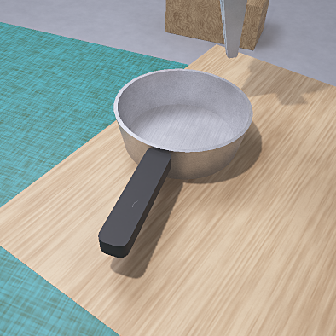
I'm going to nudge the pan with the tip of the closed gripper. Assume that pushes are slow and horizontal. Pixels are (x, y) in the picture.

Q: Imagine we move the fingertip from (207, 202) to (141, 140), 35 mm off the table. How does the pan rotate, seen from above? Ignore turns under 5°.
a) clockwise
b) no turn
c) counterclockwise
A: a
